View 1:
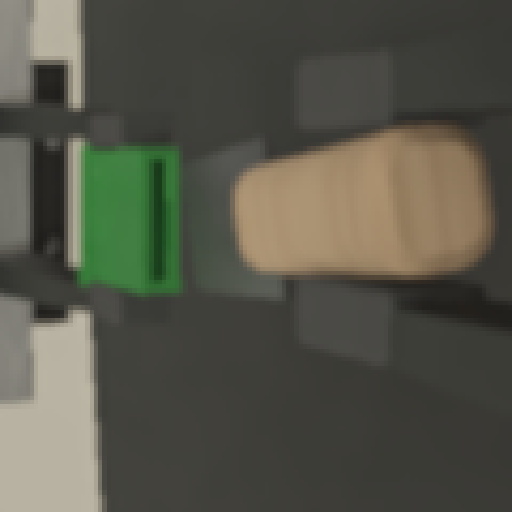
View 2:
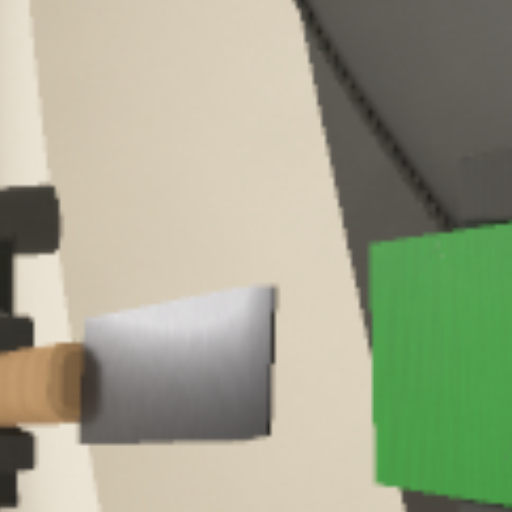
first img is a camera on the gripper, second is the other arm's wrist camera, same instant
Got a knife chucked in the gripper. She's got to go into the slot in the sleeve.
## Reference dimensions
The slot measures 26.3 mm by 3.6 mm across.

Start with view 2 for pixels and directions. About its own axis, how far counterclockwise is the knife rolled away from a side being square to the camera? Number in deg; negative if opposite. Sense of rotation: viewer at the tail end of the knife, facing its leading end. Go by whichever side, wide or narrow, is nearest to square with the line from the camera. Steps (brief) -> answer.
Across its leading end, its midline runs from [269, 434] to [274, 287]
Square to the camera, that would run from [280, 434] to [263, 287]
So it's rolled about 11° counterclockwise
Final answer: 11
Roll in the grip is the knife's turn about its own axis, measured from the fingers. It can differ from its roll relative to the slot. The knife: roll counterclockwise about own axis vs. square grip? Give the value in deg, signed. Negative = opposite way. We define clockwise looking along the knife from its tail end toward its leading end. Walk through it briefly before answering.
Across its leading end, its midline runs from [269, 434] to [274, 287]
Square in the fingers, that would run from [276, 434] to [267, 287]
So it's rolled about 7° counterclockwise
Final answer: 7
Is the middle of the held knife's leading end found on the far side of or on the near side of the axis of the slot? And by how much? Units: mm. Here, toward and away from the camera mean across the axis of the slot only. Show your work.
View 2: leading end at [271, 360], slot at [401, 363]
View 1: leading end at [190, 228], slot at [160, 220]
Let g be the gap along the axis, d the offset away from view 2's camera, and s the offset downward in view 2
s ≈ -0.3 mm
In view 2 it looks 19.7 mm out along the axis: 0.52 g - 0.85 d = 19.7
In view 1 it looks 6.0 mm out along the axis: 0.34 g + 0.93 d - 0.13 s = 6.0
Solving: g = 30.3 mm, d = -4.7 mm
Final answer: 4.7 mm to the near side
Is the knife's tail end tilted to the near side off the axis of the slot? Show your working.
Leading end at [271, 360]
50 mm back along its center line: [118, 378]
If it were straight, that would be at [156, 359]
The difference has a component of 38.7 px to the near side
At about 5.03 px/mm, that's 38.7 / 5.03 = 7.7 mm
Its tail end leans asin(7.7 / 50) = 9° that way, so its leading end points to the far side
Final answer: yes
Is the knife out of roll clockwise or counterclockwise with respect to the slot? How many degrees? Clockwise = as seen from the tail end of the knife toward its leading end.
6° counterclockwise
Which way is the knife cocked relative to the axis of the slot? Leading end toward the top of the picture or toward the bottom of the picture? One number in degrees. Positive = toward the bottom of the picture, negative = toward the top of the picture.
-4
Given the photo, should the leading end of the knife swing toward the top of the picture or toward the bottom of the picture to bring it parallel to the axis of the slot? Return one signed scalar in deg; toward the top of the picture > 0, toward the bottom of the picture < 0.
-4
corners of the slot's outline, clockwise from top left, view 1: [151, 160], [167, 160], [169, 280], [153, 281]
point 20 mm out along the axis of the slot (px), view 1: [192, 223]
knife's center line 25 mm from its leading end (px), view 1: [219, 224]
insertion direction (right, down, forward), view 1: [-0.44, 0.02, 0.90]
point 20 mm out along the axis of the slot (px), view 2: [329, 362]
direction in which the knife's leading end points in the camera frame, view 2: [0.69, -0.10, -0.72]
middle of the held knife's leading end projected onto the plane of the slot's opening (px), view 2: [372, 361]
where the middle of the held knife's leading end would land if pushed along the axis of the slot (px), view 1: [141, 222]
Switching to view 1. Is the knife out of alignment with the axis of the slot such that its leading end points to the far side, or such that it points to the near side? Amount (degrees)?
9° to the far side
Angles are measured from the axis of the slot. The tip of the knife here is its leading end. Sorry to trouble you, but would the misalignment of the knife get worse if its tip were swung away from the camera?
Yes
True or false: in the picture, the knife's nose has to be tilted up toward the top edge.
True
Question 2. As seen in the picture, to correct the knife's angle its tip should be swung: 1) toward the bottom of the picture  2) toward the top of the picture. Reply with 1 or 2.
2
